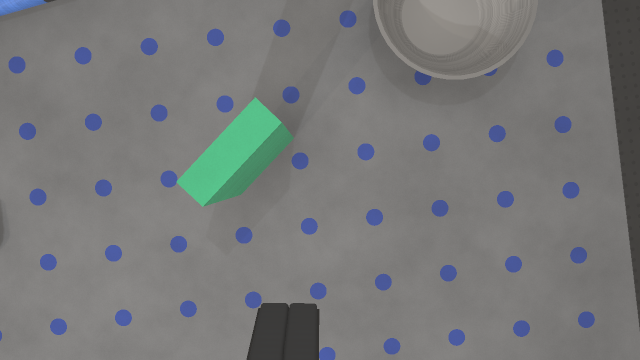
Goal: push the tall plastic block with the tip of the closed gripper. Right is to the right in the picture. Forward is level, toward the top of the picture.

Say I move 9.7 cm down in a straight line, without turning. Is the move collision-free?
Yes
